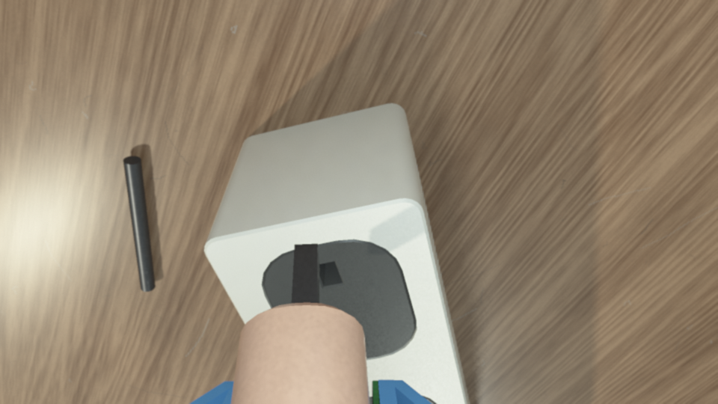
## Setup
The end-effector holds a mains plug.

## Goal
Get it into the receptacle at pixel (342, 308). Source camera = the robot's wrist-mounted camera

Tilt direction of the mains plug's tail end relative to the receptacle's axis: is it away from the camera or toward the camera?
Away
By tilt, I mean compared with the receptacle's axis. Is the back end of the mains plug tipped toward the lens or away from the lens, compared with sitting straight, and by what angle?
Away from the lens, 6°
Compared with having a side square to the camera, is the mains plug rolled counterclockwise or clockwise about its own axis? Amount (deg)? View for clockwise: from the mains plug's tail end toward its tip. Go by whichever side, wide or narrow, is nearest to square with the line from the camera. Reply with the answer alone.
Counterclockwise, 4°
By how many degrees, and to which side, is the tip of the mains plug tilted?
3° to the left
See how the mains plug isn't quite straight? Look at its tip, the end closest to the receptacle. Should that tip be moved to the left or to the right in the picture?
Right
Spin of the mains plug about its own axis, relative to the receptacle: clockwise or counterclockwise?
Clockwise
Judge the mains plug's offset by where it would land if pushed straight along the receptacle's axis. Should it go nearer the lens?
No
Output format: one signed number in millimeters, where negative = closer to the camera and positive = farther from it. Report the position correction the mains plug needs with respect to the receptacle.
19.2
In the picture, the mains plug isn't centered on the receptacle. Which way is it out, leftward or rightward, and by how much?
Leftward, 6.7 mm
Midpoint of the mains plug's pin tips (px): (311, 293)
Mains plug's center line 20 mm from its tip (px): (309, 391)
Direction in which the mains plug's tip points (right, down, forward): [-0.06, -0.66, 0.75]
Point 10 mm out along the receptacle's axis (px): (341, 342)
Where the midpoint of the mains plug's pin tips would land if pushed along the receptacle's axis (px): (316, 244)
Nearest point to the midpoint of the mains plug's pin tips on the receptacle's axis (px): (340, 358)
